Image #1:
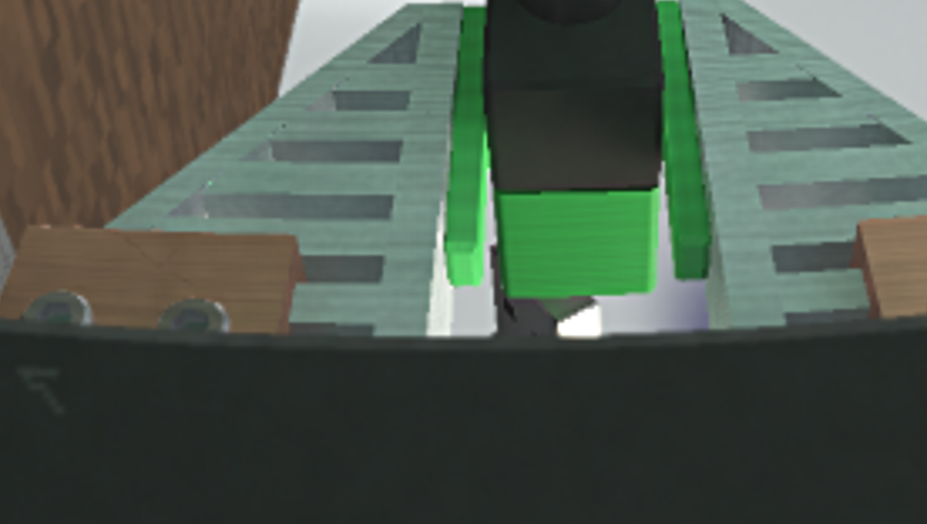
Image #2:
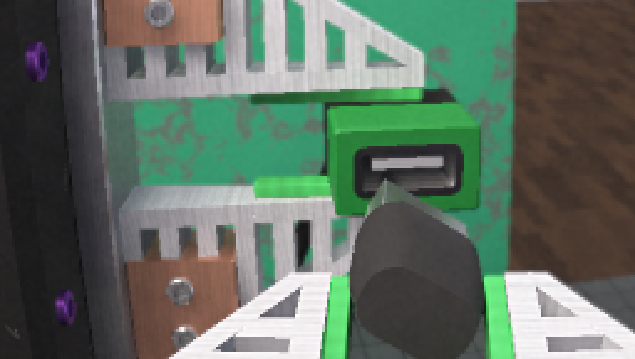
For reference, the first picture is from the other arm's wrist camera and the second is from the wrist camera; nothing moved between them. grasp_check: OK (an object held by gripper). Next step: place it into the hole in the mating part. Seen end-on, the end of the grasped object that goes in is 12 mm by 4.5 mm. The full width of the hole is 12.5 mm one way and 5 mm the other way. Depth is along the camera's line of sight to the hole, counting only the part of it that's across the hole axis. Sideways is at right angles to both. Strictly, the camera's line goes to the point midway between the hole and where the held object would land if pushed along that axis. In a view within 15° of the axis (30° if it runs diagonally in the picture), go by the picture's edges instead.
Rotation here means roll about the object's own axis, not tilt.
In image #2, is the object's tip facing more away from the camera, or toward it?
Away

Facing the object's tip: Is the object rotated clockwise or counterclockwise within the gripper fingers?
Counterclockwise

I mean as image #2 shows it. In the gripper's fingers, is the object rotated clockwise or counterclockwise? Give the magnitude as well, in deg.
Clockwise, 31°

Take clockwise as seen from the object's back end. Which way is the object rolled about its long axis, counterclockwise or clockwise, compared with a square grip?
Clockwise

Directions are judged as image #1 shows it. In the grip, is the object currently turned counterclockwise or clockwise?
Counterclockwise
